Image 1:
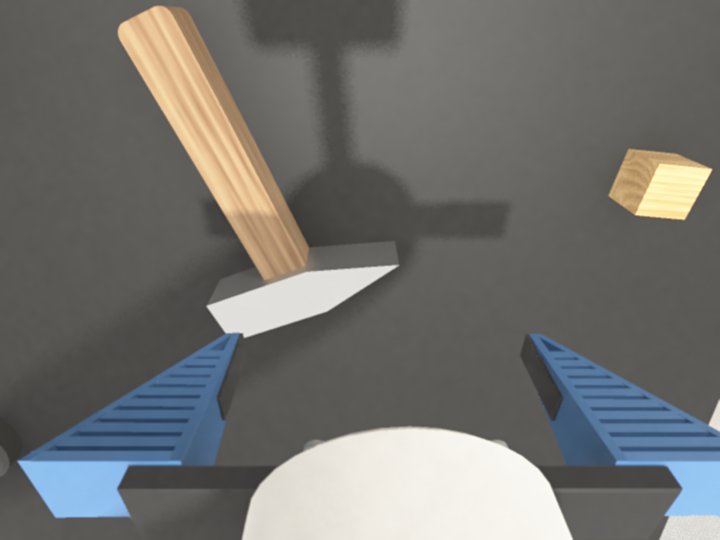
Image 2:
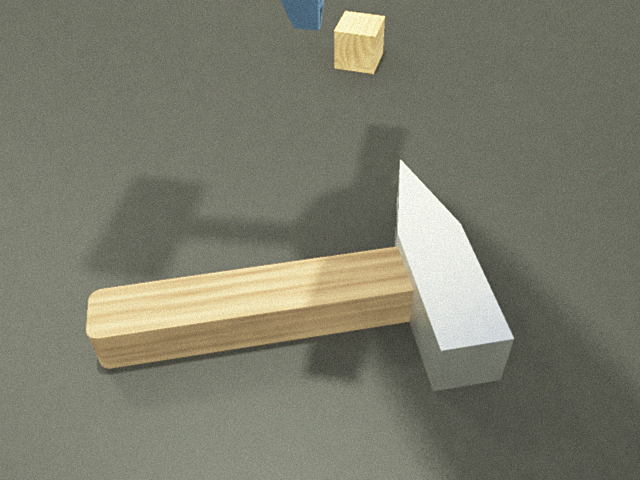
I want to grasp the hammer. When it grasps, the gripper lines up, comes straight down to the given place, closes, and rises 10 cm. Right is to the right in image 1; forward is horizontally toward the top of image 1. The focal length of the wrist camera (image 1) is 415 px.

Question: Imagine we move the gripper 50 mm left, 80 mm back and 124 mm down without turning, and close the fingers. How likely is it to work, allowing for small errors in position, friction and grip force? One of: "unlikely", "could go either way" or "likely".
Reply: unlikely
